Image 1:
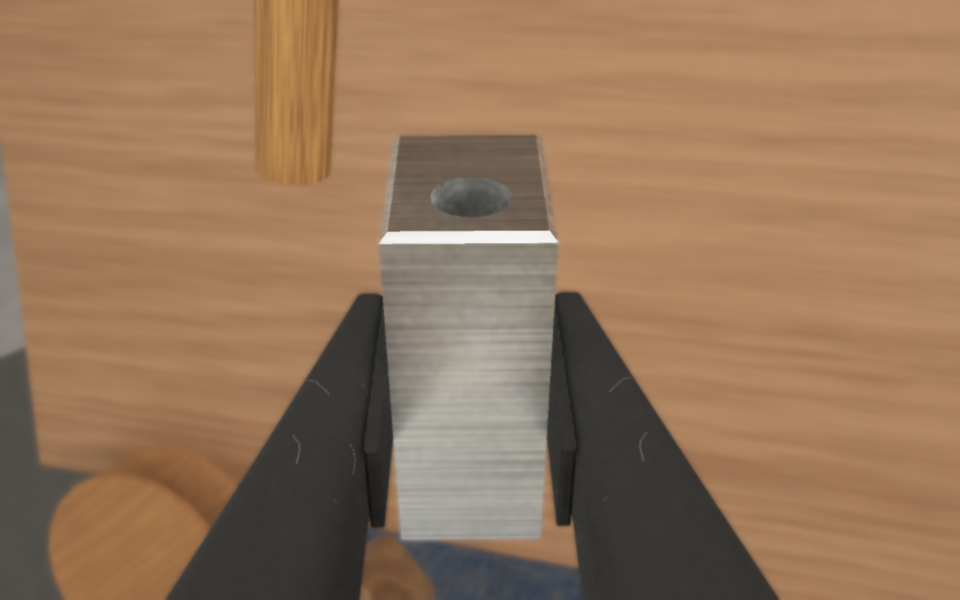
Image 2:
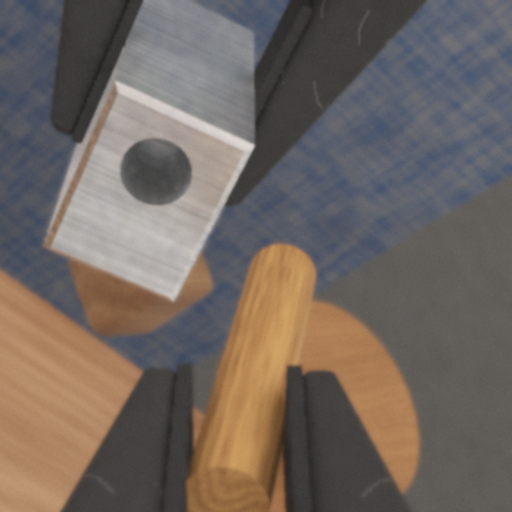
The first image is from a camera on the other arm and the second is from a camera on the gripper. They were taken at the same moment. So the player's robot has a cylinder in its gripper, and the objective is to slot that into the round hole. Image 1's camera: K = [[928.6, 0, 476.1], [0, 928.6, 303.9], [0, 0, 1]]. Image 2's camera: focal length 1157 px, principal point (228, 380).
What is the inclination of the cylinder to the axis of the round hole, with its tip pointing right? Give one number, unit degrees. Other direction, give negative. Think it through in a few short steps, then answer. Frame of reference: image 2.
Tip at (282, 274)
30 mm back along its center line: (250, 401)
If it were straight, that would be at (288, 404)
The difference has a component of 38.3 px left
At about 9.11 px/mm, that's 38.3 / 9.11 = 4.2 mm
Its back end leans asin(4.2 / 30) = 8° that way, so its tip points right
So: 8
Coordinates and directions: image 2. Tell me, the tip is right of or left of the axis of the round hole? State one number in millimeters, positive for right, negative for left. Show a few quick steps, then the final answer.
Tip at (282, 274), round hole at (156, 172)
Gap along the axis ≈ 0.8 mm
Pushed straight in, it lands at (282, 271)
Its miss has a component of 131.0 px right
Scale that way ≈ 7.77 px/mm
Offset = 131.0 / 7.77 = 16.9 mm
So: 16.9
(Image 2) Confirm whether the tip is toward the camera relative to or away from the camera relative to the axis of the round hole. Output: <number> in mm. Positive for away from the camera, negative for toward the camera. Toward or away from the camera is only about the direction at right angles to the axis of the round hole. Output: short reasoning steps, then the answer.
Image 2: tip at (282, 274), round hole at (156, 172)
Image 1: tip at (292, 168), round hole at (471, 196)
Let g be the gap along the axis, d the offset away from image 2's camera, and s the offset to the right in image 2
s ≈ 16.9 mm
In image 2 it looks 10.0 mm out along the axis: 0.4 g + 0.91 d - 0.13 s = 10.0
In image 1 it looks 3.3 mm out along the axis: 0.87 g + 0.45 d - 0.19 s = 3.3
Solving: g = 0.7 mm, d = 13.1 mm
So: 13.1
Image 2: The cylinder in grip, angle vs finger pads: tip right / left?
right
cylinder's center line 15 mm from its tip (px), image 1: (295, 40)
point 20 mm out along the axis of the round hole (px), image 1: (470, 19)
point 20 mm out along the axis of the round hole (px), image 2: (143, 244)
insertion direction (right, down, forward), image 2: [0.02, -0.55, 0.84]
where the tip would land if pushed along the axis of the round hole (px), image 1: (293, 174)
